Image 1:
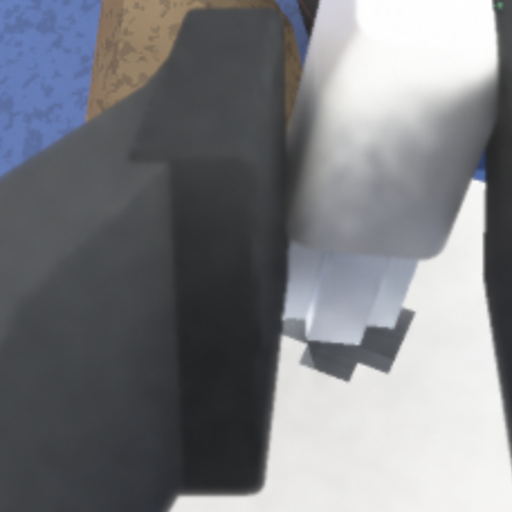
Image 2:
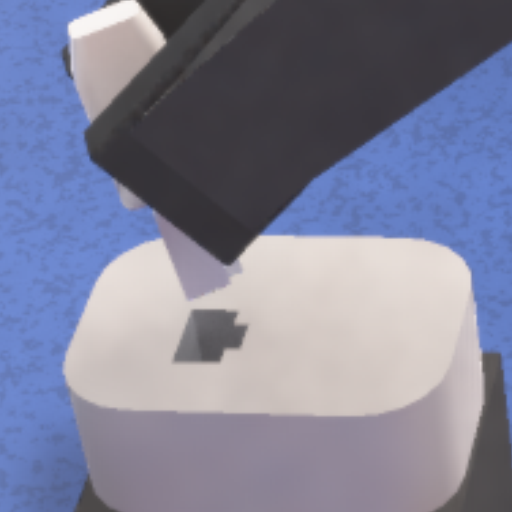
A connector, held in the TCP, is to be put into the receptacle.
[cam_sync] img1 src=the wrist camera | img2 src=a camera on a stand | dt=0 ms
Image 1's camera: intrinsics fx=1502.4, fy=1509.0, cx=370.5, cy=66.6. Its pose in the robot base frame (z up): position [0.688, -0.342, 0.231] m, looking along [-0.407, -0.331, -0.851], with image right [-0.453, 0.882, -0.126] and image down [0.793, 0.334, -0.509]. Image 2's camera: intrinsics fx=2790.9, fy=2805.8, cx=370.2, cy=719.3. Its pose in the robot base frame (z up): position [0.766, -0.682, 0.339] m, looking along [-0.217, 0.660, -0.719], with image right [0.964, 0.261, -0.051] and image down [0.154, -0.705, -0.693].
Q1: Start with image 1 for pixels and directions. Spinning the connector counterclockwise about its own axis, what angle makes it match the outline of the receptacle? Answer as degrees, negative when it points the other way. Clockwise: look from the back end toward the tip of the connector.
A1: -24.1

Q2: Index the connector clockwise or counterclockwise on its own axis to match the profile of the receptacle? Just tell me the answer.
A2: Clockwise

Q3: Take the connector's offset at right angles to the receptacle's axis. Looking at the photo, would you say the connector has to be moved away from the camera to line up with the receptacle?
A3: Yes

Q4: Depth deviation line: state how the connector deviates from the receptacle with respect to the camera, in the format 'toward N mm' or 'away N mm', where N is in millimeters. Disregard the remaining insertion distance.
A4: toward 1.4 mm

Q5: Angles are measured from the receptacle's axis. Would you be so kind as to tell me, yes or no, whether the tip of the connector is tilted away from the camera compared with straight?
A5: No

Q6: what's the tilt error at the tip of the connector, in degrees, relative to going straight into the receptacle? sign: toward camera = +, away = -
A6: +4.5°

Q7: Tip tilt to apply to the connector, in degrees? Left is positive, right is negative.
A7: -18.7°

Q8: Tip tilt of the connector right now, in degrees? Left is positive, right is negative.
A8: +18.7°

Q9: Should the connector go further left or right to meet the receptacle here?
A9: right
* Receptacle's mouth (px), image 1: (347, 322)
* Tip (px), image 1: (332, 294)
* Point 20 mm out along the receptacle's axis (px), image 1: (322, 226)
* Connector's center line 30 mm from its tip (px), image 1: (399, 81)
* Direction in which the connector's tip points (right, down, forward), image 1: [-0.20, 0.67, 0.71]
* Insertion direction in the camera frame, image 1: [0.10, 0.57, 0.82]
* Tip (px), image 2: (205, 280)
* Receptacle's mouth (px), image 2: (205, 336)
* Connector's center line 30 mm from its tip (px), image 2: (128, 82)
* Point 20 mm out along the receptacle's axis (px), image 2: (182, 220)
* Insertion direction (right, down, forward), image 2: [0.12, 0.70, 0.71]
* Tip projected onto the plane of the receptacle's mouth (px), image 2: (216, 334)
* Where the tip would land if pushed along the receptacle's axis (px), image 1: (343, 336)

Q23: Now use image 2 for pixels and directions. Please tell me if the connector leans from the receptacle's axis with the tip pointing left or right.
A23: Right
